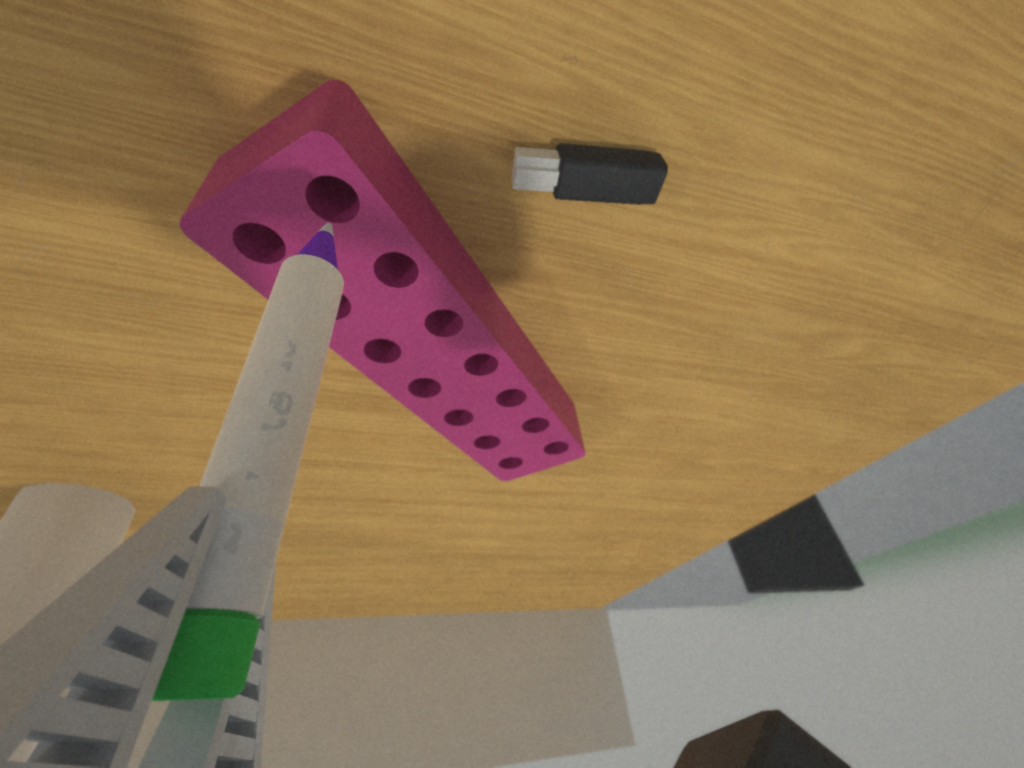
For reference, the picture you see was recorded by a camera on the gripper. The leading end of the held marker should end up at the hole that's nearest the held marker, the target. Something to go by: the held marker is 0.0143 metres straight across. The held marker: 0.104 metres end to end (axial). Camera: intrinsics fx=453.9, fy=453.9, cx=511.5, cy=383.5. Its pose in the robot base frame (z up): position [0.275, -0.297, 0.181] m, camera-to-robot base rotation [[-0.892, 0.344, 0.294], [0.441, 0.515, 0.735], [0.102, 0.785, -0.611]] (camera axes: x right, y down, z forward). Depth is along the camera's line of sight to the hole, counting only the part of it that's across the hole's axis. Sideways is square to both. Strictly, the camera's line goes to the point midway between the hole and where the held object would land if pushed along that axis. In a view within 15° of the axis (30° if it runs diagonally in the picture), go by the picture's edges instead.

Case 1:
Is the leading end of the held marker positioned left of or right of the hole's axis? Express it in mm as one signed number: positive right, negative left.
0.6
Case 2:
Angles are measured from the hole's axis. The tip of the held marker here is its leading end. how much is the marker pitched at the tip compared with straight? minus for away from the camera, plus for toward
+5°
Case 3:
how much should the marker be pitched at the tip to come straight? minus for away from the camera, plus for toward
-5°
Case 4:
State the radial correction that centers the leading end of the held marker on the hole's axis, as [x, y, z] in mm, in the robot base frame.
[2.1, 0.8, 0.0]
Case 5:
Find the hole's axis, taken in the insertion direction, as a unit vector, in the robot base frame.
[0.00, 0.00, -1.00]
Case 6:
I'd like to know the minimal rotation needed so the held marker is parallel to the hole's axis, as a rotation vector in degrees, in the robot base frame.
[1, -5, 0]
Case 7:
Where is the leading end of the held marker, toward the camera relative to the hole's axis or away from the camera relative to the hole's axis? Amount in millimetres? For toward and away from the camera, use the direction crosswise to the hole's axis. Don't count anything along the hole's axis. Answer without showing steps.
toward, 2.1 mm
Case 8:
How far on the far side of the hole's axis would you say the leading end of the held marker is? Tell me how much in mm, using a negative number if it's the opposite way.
-2.1
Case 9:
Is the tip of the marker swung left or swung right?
It's swung right.
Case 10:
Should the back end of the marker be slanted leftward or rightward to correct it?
It should be slanted rightward.
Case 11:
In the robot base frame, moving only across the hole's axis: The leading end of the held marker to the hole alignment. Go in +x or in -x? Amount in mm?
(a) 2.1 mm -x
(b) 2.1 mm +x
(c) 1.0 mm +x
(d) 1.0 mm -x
b
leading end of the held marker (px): (329, 225)
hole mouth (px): (333, 200)
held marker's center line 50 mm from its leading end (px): (282, 377)
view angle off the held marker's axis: 40°
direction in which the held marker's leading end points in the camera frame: [-0.04, -0.82, 0.57]
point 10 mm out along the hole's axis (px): (328, 219)
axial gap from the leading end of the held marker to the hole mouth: 15.2 mm
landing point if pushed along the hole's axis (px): (336, 194)
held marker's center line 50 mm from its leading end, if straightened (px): (292, 368)
